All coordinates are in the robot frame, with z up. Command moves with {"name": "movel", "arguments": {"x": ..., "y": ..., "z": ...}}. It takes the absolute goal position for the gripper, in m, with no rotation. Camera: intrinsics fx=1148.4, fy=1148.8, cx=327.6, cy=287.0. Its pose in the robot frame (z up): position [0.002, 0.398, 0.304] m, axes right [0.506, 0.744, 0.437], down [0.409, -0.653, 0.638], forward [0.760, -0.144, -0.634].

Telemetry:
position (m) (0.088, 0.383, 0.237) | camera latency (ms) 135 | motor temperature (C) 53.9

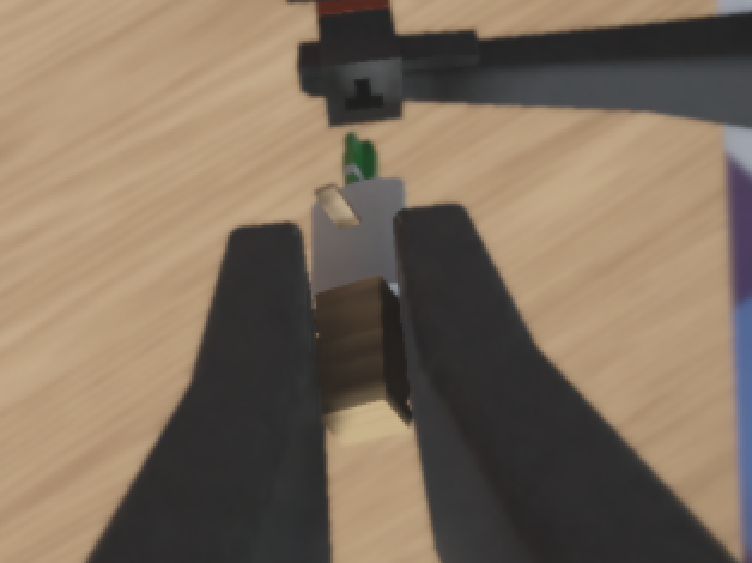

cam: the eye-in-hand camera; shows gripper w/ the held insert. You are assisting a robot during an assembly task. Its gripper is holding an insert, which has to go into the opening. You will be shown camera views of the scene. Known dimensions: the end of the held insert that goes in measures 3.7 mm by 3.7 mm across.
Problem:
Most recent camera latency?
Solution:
135 ms
